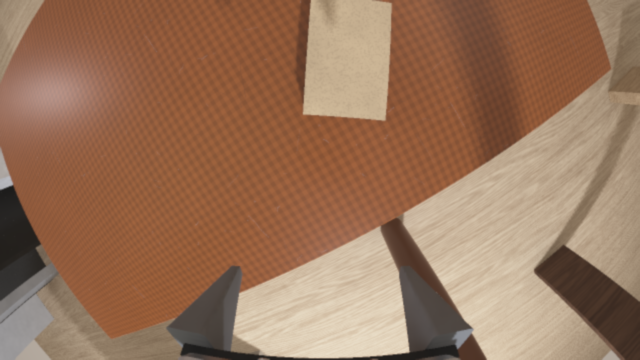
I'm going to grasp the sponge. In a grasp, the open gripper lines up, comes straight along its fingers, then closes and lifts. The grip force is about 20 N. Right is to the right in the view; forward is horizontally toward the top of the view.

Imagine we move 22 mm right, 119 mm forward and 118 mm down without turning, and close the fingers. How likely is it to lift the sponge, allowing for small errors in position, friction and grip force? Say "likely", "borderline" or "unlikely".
likely
